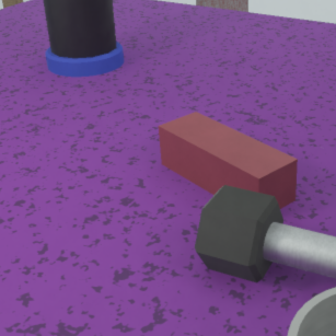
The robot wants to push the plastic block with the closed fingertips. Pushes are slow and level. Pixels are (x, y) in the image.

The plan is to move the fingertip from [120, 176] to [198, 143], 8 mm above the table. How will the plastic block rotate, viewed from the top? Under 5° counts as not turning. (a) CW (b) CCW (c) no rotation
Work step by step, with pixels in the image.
In the image, it goes mostly right.
The center of mass is at [224, 161]. Projected to the push's height, it's at [225, 172].
The push's line passes above the center of mass.
Pushing right, above the center of mass, turns it clockwise.
Answer: a
